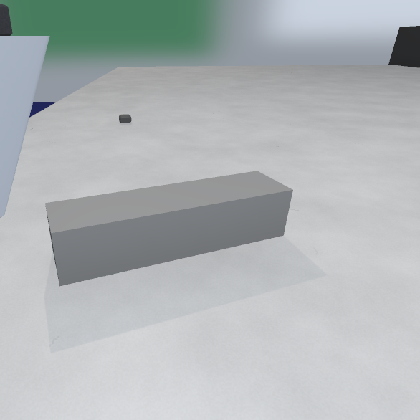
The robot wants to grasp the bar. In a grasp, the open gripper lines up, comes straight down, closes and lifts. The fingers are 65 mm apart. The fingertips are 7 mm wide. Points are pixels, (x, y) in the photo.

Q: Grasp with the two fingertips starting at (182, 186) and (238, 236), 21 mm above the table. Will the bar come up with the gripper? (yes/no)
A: yes
